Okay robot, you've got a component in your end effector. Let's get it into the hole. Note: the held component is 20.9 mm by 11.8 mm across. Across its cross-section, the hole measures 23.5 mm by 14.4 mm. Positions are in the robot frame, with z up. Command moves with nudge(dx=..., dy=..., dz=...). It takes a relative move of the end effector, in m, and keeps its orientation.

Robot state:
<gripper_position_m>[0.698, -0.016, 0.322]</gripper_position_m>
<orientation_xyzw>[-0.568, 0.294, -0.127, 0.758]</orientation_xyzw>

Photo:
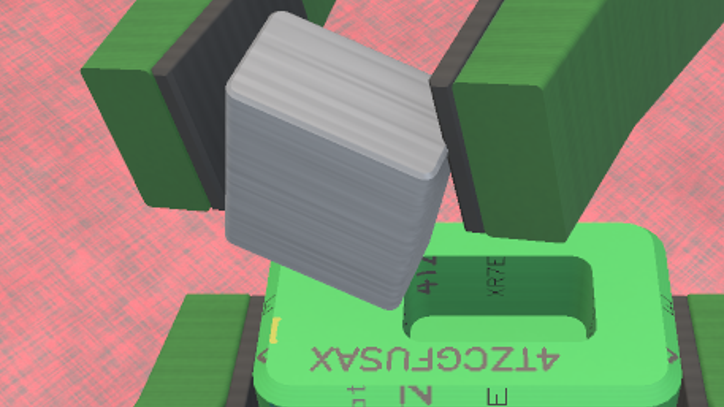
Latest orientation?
[-0.568, 0.294, -0.127, 0.758]
